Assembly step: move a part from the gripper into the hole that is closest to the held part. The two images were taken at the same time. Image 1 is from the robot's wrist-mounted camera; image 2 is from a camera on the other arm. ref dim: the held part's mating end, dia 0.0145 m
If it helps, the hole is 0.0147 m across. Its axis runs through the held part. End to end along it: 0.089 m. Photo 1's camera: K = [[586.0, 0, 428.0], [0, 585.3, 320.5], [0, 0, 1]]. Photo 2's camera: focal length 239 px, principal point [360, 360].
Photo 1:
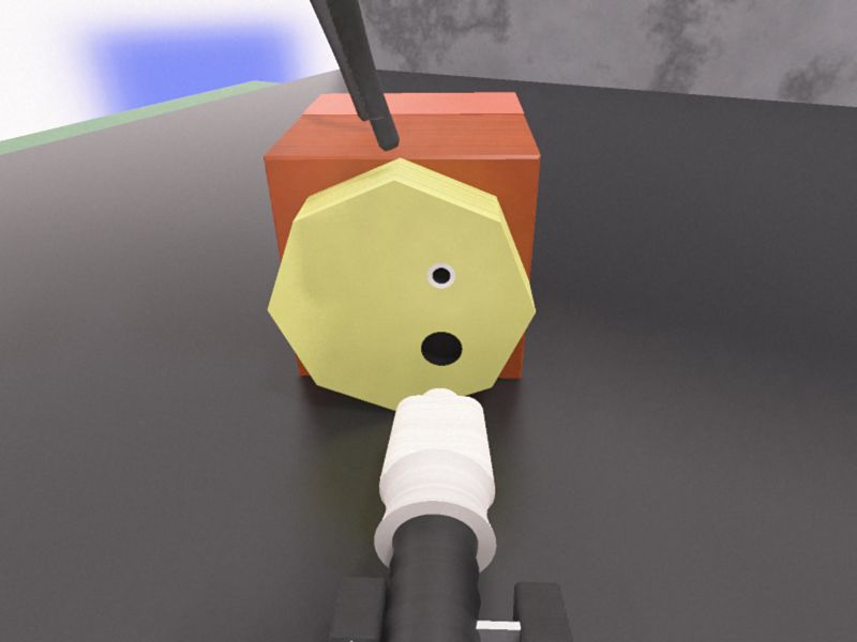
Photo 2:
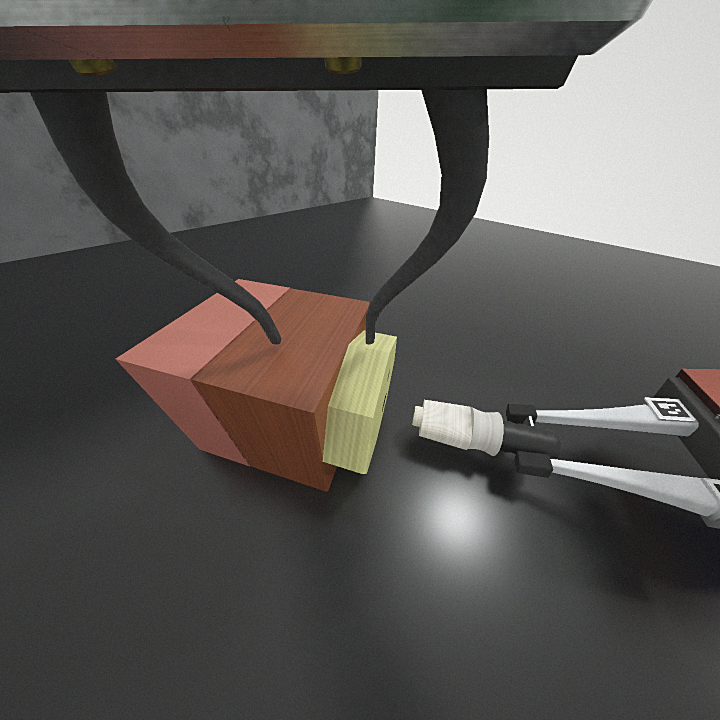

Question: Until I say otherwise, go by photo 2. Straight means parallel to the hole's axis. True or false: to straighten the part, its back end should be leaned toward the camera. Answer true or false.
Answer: false
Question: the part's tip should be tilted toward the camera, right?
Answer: yes
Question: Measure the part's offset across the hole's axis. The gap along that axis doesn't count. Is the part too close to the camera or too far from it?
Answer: Too far
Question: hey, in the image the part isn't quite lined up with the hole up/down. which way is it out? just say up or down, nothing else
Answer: down
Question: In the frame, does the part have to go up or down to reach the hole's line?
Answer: It has to go up in the frame.
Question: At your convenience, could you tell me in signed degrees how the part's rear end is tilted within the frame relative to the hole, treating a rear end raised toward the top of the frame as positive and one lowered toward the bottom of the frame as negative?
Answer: +2°
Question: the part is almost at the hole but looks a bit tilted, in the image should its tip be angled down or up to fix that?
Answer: its tip should be angled up.
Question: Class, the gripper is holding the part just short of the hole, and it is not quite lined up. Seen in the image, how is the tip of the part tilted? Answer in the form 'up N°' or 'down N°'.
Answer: down 2°
